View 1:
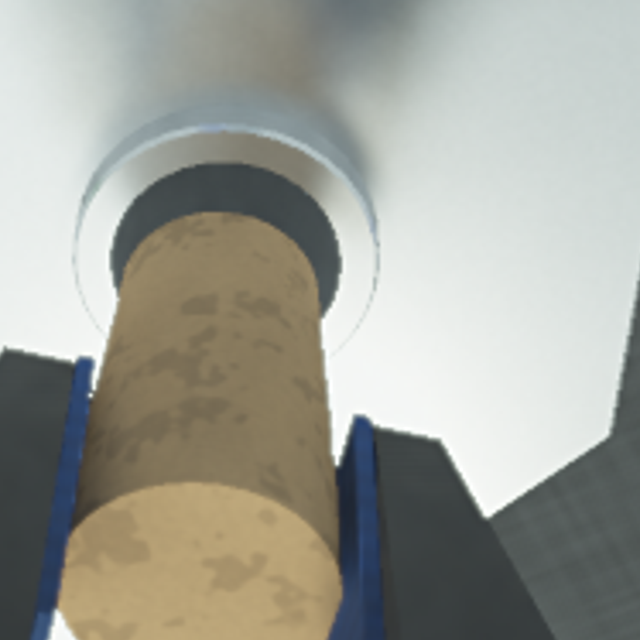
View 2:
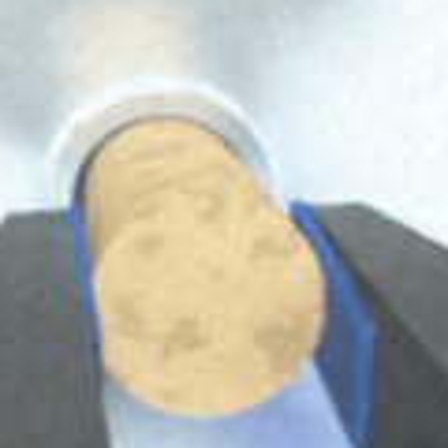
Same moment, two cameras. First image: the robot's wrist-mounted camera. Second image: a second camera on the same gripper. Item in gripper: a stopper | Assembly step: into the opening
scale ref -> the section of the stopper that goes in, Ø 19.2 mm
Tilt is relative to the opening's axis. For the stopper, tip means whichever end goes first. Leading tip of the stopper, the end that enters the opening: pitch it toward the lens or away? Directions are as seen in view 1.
Away

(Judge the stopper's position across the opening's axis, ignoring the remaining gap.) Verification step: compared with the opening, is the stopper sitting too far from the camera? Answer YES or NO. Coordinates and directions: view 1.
YES

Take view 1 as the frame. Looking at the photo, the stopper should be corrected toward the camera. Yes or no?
Yes

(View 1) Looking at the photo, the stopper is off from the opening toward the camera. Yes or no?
No
